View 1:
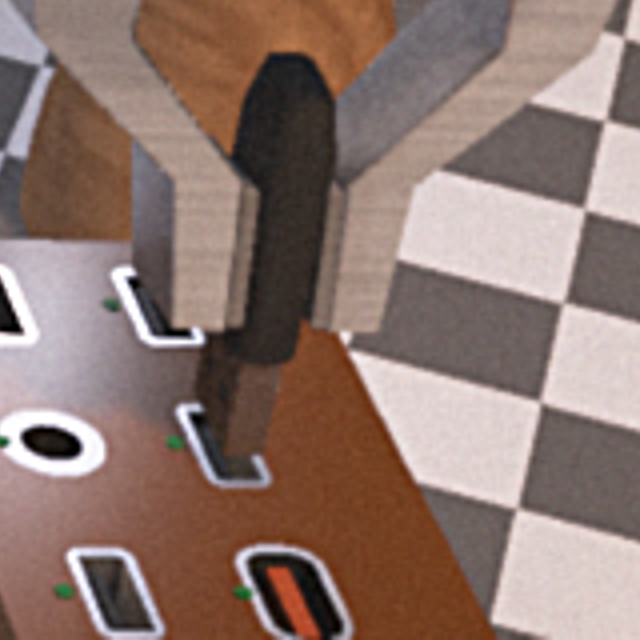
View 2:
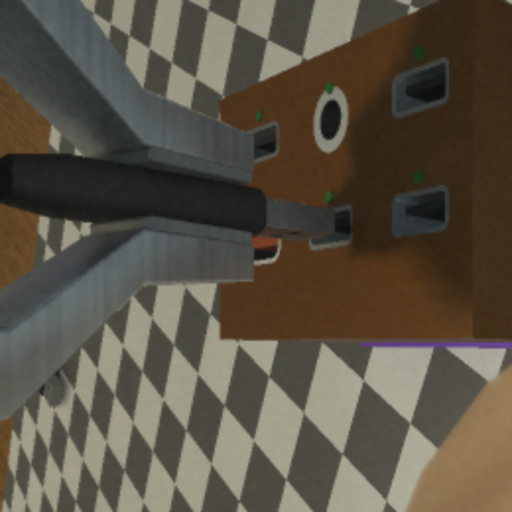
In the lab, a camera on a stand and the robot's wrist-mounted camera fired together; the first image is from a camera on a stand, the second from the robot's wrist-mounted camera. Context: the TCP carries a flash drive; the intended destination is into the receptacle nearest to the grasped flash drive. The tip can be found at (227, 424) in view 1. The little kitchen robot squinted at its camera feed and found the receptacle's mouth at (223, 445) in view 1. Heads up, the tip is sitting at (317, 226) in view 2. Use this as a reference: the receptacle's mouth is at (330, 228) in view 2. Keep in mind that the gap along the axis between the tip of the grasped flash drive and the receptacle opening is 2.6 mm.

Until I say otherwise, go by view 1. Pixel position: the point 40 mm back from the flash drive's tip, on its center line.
(295, 100)
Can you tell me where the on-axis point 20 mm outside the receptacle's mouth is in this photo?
(257, 286)
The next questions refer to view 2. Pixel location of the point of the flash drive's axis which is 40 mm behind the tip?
(29, 182)
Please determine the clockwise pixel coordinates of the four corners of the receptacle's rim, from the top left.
(311, 217), (350, 209), (350, 240), (311, 246)
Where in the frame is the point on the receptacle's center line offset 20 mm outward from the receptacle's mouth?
(210, 210)
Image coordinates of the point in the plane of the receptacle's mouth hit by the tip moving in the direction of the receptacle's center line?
(331, 228)
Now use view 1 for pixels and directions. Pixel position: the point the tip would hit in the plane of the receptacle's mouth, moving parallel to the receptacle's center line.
(223, 444)
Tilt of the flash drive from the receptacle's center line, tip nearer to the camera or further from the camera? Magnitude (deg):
0.0°
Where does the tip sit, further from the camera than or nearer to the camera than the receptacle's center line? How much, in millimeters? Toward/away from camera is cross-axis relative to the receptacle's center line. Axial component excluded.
0 mm
